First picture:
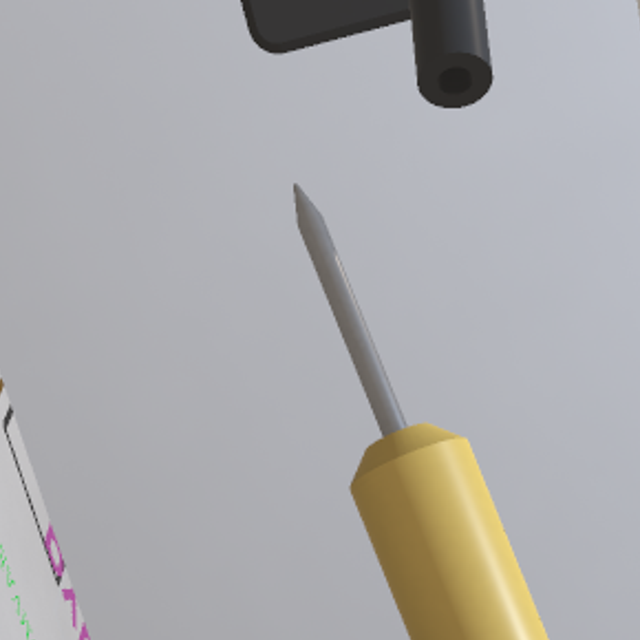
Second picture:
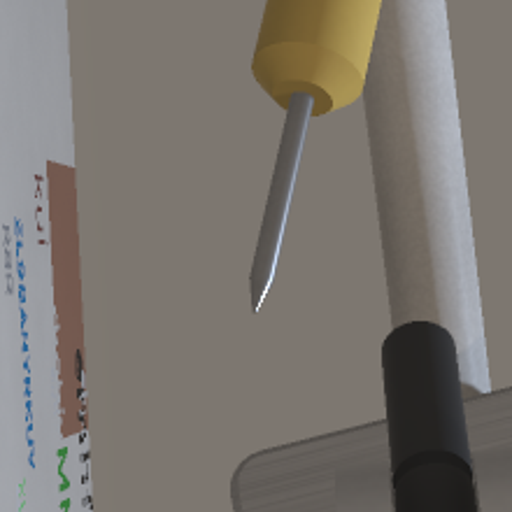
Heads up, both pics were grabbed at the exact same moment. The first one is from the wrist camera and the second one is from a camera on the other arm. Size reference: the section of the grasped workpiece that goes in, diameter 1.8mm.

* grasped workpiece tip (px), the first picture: (295, 183)
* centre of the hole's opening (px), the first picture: (455, 80)
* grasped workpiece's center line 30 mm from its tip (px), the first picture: (459, 590)
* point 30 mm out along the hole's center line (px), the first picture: (495, 440)
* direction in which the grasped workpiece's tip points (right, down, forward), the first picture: [-0.37, -0.93, 0.01]
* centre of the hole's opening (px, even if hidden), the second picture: (418, 351)
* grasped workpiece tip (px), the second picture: (254, 312)
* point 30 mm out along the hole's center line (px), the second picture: (393, 129)
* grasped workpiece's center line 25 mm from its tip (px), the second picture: (317, 30)
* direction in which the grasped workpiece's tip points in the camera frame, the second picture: [-0.19, 0.92, -0.35]
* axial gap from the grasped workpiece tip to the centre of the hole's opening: 7.4 mm
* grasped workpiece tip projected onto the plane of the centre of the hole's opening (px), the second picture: (255, 373)
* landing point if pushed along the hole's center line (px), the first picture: (289, 101)
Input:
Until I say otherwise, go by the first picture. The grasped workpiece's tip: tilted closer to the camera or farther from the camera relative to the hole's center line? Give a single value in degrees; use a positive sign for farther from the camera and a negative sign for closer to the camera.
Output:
-24
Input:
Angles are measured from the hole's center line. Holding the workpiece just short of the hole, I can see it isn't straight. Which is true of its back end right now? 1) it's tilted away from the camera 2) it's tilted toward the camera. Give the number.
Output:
1
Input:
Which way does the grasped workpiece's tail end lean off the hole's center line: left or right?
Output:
right
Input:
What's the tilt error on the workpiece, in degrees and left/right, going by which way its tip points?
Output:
17° left
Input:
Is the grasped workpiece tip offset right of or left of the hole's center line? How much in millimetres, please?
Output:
left, 11.6 mm
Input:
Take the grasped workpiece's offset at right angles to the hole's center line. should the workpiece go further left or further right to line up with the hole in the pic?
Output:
further right
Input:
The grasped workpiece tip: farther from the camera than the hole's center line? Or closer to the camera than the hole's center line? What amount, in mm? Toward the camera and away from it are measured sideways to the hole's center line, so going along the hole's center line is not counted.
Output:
farther, 0.5 mm
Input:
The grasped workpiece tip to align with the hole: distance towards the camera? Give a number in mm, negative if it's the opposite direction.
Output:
+0.5
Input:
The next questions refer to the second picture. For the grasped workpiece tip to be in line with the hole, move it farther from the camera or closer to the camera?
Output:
closer
